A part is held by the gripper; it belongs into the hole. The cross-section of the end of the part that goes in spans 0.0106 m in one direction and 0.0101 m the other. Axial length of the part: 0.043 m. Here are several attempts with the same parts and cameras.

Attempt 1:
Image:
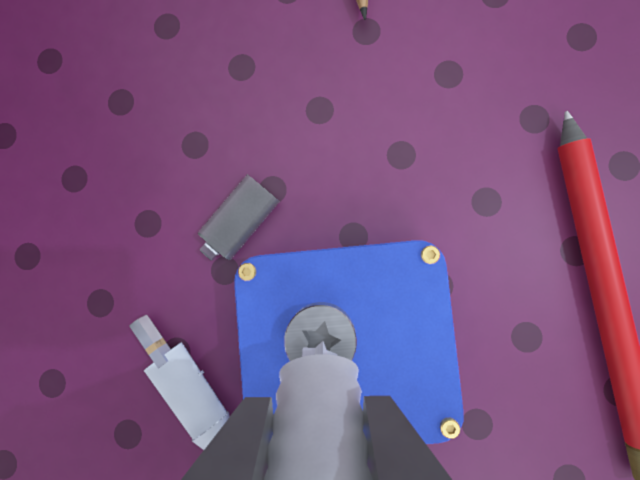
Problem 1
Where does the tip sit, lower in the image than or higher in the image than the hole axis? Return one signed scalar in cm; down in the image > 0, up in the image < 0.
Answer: 0.2
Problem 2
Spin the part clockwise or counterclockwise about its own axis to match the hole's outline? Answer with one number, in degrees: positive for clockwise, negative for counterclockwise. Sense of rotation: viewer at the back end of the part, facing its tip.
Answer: -1
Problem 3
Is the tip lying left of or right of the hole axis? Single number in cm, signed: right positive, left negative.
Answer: 0.0
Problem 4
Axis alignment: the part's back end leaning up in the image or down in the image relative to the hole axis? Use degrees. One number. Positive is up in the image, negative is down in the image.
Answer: -24
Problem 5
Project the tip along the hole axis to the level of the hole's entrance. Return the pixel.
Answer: [320, 348]

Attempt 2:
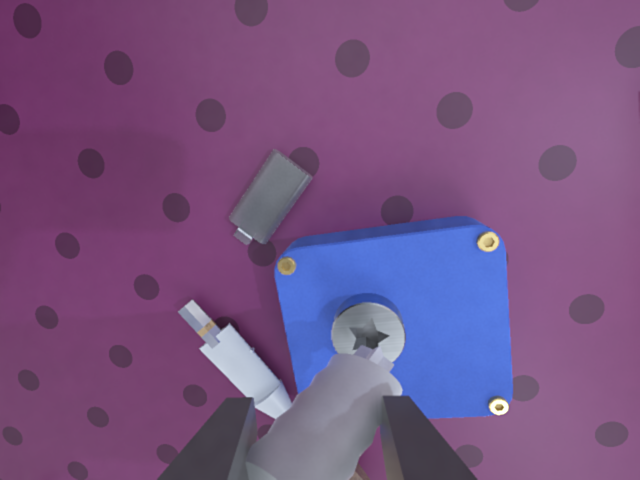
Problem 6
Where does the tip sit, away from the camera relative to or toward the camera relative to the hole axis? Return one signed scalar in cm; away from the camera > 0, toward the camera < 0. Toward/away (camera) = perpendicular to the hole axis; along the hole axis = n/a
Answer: 0.0
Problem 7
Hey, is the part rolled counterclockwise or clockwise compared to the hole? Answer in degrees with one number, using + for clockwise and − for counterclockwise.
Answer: 4
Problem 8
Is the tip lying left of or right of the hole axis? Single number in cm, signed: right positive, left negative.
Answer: 0.2
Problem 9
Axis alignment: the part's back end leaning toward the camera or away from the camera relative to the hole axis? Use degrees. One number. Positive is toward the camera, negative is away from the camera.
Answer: -12
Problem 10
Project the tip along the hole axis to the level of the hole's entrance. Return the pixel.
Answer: [375, 337]

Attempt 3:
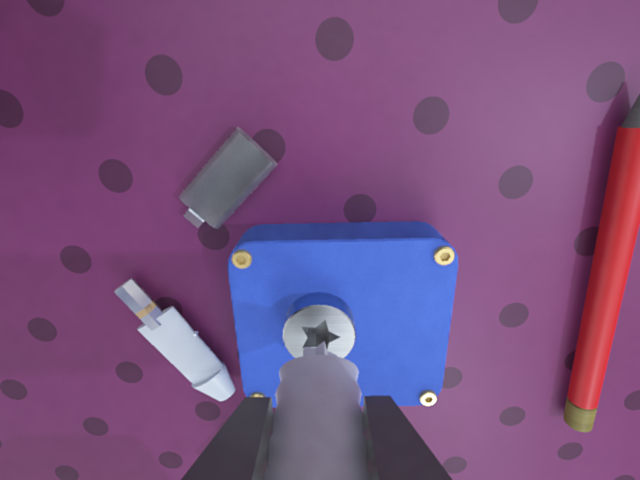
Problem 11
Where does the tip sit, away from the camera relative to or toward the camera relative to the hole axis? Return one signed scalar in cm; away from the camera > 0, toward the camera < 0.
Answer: 0.0
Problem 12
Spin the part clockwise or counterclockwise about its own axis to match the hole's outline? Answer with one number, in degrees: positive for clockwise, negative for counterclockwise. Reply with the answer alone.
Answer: 0
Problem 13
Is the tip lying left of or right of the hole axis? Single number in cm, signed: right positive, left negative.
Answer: 0.0
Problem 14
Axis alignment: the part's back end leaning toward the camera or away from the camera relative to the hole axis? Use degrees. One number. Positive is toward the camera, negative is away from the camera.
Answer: 0
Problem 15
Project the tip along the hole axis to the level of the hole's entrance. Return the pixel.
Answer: [319, 337]

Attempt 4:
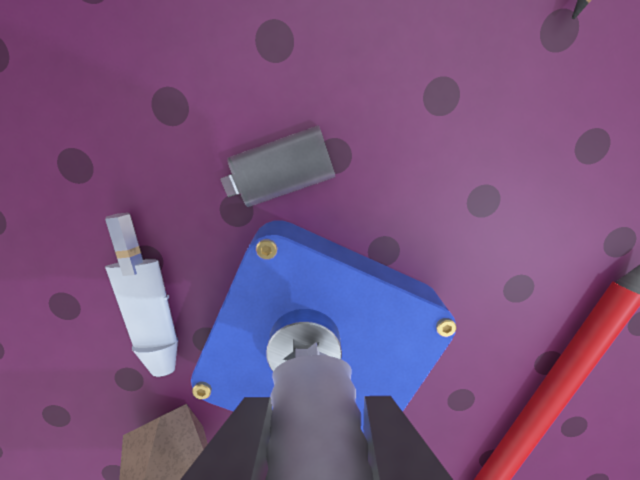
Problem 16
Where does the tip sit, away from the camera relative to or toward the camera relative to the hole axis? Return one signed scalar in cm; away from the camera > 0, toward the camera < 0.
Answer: -0.3
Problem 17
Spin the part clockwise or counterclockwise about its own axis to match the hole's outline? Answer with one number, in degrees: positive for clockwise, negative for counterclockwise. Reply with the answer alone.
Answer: 27
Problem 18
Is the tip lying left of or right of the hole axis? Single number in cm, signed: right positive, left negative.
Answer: 0.2
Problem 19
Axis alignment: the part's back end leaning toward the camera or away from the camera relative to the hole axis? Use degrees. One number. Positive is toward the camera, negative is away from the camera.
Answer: -1
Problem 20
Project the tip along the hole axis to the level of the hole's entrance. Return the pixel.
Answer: [311, 348]

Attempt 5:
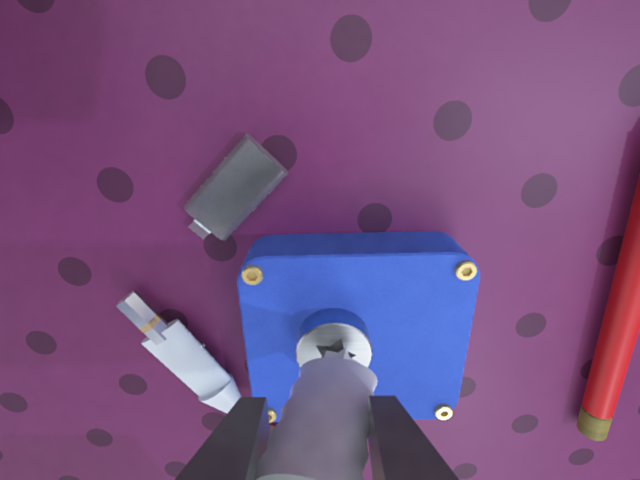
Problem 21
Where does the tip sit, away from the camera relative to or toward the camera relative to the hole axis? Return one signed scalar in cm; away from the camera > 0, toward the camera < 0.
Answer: -0.1
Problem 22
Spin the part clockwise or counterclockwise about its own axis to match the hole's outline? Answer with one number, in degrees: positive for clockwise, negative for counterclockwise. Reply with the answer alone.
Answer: 3
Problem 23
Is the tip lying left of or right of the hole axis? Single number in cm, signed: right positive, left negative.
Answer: 0.2
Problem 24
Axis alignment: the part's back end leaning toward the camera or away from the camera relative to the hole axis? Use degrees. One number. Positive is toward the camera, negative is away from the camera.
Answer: 7
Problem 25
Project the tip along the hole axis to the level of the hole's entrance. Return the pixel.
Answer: [341, 353]

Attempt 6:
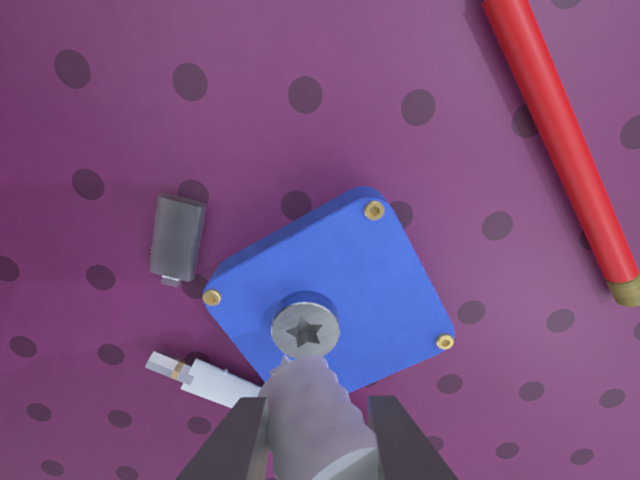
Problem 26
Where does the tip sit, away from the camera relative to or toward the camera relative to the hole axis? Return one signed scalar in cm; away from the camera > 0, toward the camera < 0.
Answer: 0.2
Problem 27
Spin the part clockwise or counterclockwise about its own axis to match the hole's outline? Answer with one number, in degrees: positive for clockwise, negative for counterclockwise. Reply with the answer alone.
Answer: -3
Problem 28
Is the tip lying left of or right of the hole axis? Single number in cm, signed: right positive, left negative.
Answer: -0.4
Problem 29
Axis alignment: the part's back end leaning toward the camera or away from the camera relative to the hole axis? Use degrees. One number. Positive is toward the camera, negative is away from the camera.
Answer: 13
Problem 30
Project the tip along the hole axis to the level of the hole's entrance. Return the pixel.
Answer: [291, 335]

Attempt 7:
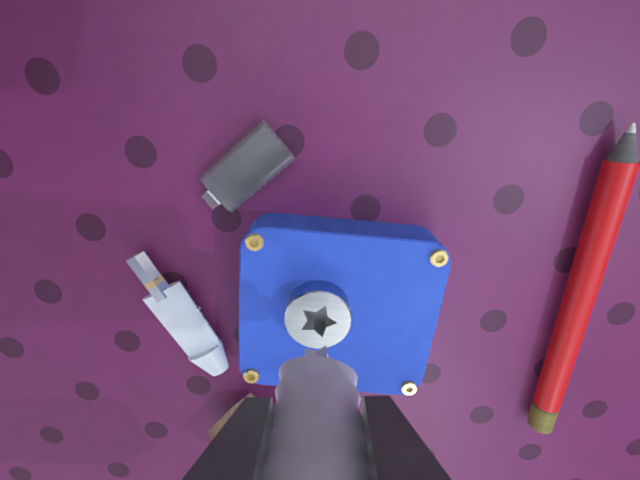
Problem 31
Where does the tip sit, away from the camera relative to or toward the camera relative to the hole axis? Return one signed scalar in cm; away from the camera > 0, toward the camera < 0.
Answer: 0.1
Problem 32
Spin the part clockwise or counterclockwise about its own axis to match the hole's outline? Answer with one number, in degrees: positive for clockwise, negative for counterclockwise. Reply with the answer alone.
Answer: -3
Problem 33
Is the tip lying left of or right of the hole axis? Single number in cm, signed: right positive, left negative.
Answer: 0.0
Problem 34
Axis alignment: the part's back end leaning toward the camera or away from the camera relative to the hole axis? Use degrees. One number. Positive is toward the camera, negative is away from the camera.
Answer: 3
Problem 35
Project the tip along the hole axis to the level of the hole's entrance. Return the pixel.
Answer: [318, 322]

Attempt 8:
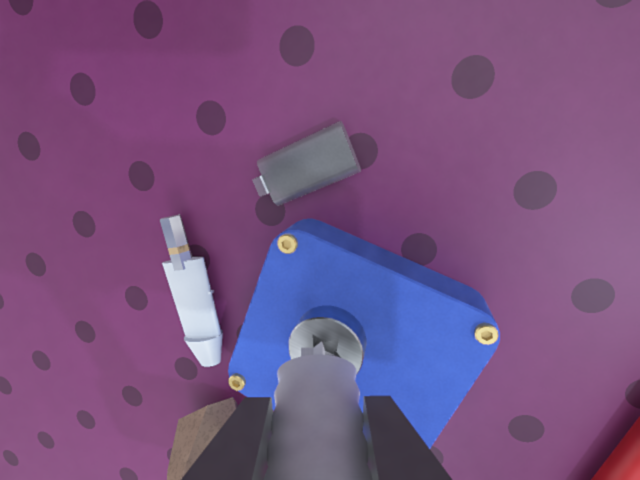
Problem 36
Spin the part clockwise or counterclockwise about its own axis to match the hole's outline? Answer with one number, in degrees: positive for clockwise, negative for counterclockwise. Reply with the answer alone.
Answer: 22
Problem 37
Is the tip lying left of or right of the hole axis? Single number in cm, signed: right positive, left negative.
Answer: -0.2
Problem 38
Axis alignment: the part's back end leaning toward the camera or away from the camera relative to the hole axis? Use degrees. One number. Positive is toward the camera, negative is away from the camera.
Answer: 0
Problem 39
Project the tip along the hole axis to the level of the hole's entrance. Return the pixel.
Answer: [318, 350]
